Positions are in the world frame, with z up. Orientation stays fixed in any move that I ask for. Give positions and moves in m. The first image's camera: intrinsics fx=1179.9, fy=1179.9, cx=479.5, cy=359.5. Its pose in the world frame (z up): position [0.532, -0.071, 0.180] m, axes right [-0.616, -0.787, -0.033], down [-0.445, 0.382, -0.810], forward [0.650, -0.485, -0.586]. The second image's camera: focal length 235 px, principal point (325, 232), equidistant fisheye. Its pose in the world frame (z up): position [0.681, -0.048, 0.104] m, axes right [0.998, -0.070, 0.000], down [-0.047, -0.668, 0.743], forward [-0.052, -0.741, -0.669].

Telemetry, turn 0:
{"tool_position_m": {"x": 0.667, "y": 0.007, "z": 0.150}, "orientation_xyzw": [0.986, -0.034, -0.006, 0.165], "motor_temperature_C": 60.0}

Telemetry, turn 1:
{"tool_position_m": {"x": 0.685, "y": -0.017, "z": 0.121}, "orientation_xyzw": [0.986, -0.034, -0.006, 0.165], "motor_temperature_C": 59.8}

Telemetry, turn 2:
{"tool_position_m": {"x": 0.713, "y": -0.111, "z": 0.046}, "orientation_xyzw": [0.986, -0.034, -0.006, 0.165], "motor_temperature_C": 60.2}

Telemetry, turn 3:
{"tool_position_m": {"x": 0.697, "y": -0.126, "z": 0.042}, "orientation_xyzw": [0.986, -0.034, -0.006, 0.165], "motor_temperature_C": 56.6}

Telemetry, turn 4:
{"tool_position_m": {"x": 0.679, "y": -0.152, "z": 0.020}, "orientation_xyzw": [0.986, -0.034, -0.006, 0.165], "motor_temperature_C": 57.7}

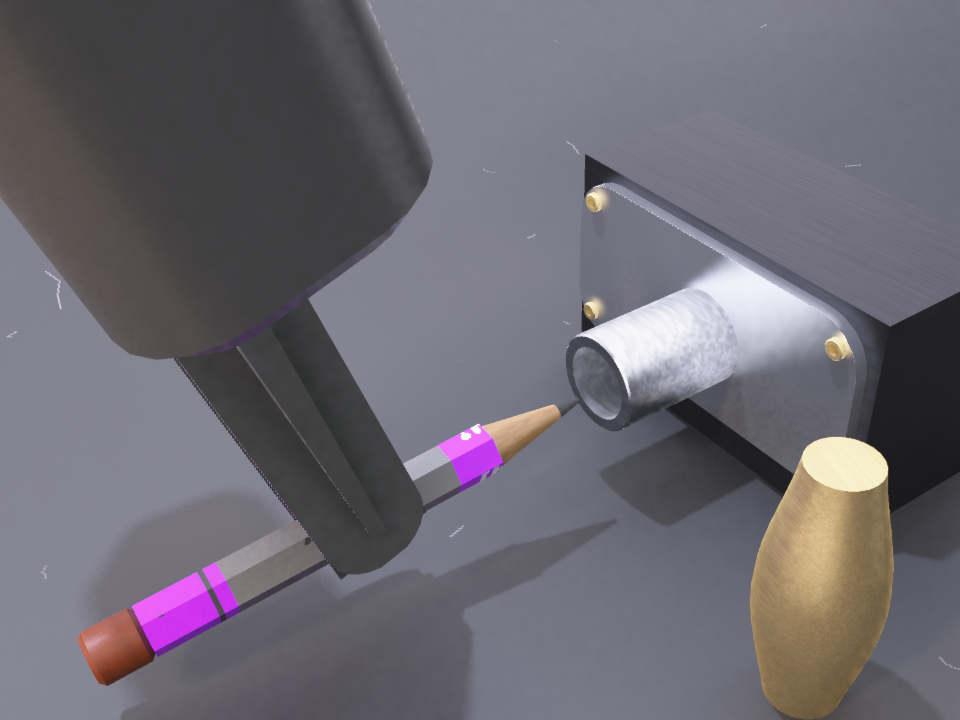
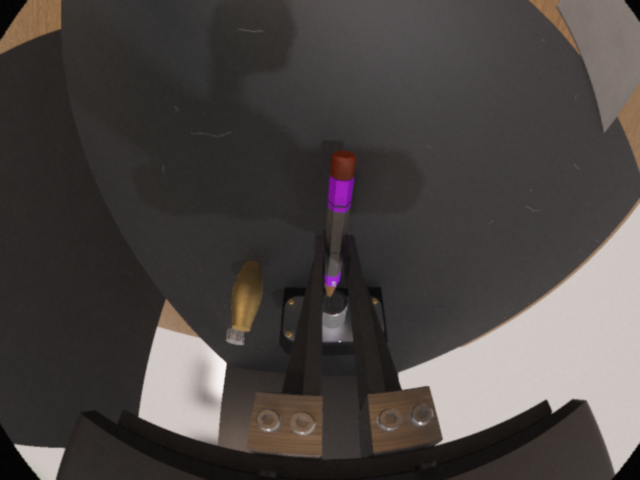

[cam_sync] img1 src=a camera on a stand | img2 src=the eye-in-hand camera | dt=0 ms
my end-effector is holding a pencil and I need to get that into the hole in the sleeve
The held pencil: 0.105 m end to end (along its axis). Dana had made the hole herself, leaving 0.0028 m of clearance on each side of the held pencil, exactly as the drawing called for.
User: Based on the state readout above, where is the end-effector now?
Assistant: {"x": 0.679, "y": -0.152, "z": 0.020}
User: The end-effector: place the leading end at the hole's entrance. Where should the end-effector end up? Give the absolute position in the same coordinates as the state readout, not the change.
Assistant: {"x": 0.682, "y": -0.159, "z": 0.019}
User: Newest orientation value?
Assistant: [0.986, -0.034, -0.006, 0.165]
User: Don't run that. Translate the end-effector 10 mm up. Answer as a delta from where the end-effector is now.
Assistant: {"x": 0.000, "y": 0.000, "z": 0.010}
